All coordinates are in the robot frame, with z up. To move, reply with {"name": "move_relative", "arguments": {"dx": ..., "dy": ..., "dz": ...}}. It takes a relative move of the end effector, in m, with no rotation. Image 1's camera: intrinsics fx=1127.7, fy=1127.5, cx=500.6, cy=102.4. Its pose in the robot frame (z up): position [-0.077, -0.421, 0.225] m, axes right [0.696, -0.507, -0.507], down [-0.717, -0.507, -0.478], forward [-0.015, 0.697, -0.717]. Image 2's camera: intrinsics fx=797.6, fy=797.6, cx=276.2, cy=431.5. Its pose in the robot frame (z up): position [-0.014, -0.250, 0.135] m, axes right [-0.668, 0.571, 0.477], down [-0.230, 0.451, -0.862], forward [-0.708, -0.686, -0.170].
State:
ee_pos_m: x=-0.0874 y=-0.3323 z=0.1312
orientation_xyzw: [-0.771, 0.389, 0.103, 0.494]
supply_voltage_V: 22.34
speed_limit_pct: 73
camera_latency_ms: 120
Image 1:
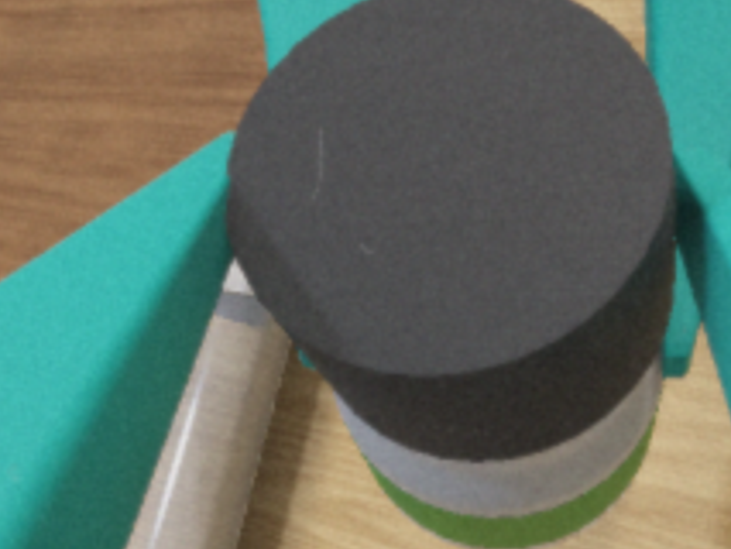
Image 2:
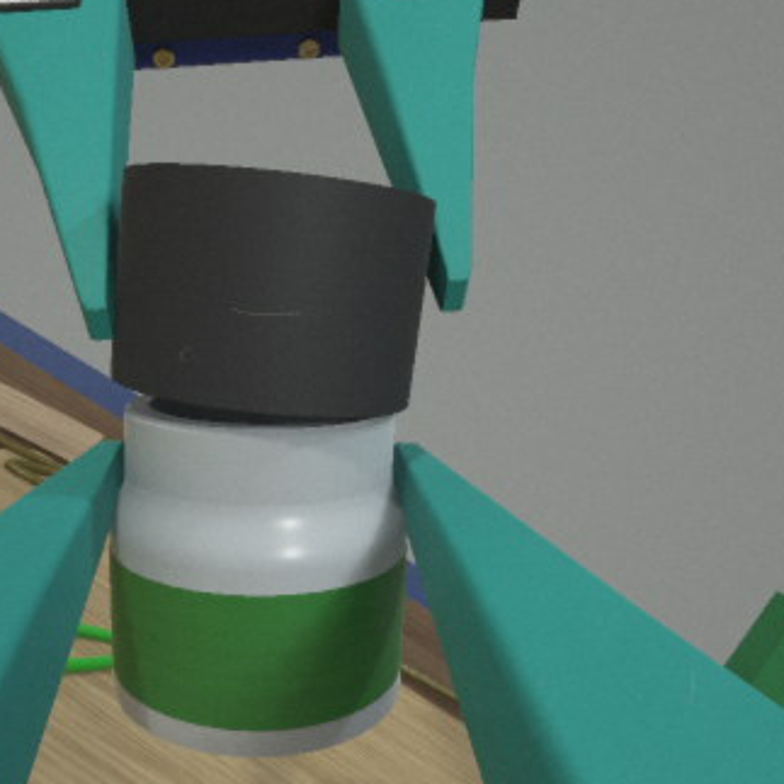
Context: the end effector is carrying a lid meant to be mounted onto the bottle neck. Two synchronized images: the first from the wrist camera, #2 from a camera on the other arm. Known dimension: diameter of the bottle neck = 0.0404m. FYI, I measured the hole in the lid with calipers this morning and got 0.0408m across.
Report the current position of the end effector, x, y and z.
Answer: x=-0.0874 y=-0.3323 z=0.1312
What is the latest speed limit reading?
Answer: 73%
